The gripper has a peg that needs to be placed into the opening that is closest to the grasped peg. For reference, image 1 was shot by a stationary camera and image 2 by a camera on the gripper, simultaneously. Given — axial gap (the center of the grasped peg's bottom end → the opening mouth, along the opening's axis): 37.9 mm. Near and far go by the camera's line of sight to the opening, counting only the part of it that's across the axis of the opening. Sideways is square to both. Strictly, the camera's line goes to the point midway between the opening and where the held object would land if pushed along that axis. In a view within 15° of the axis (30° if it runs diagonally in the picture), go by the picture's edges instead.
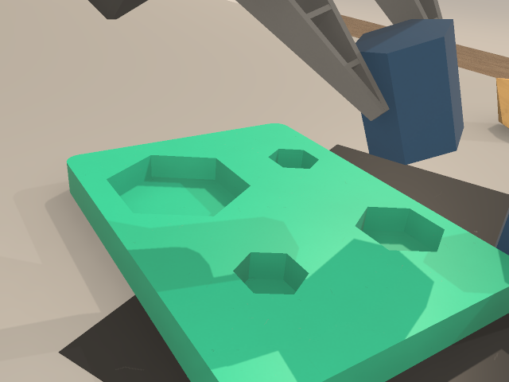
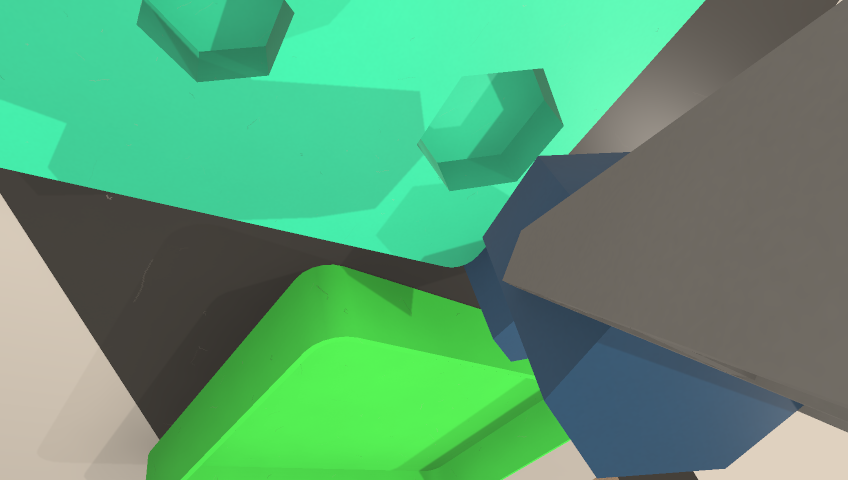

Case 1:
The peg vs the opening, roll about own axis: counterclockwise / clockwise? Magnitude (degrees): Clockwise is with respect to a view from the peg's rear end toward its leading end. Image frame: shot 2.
0°
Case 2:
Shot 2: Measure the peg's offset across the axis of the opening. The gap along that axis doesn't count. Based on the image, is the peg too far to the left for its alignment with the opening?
No
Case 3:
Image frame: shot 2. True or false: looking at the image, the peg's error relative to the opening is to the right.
True
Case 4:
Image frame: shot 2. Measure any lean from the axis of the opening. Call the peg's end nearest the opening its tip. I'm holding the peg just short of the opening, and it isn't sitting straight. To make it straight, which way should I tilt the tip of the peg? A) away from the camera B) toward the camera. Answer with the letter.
B
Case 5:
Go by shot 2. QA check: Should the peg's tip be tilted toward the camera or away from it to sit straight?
The tip should be tilted 21° toward the camera.
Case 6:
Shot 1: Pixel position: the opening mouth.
(400, 227)
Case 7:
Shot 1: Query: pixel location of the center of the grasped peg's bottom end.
(416, 140)
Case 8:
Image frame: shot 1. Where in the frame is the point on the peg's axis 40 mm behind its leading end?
(401, 42)
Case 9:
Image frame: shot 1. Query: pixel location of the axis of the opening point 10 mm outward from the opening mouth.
(405, 207)
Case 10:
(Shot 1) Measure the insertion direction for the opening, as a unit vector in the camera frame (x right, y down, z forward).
[-0.08, 0.88, 0.47]
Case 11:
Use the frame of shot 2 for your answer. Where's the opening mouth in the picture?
(492, 134)
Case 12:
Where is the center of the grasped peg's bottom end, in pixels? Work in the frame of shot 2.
(576, 232)
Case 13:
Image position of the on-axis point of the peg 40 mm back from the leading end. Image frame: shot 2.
(680, 376)
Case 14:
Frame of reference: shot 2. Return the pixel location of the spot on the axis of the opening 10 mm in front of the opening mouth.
(506, 159)
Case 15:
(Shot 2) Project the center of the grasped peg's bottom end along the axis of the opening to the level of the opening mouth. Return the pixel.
(508, 124)
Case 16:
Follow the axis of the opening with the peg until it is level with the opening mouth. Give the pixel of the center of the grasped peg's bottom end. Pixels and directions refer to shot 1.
(396, 222)
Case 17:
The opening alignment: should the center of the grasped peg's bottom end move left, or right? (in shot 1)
Right
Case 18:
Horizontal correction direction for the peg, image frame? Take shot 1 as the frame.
right
